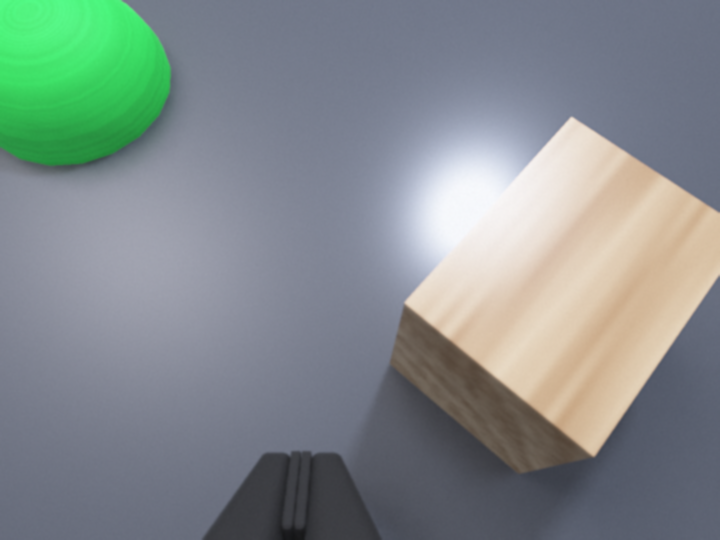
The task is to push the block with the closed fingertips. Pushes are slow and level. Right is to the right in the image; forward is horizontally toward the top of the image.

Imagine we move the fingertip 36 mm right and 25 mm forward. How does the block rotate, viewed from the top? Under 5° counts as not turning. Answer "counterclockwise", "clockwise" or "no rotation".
no rotation

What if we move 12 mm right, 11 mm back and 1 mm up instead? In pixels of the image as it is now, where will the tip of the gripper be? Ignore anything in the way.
(362, 539)

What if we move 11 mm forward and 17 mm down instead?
(310, 433)

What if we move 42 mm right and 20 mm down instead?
(488, 482)

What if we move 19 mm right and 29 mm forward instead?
(392, 340)

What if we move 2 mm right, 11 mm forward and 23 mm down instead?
(319, 436)

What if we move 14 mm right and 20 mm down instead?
(368, 482)

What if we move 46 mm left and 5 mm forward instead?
(79, 450)
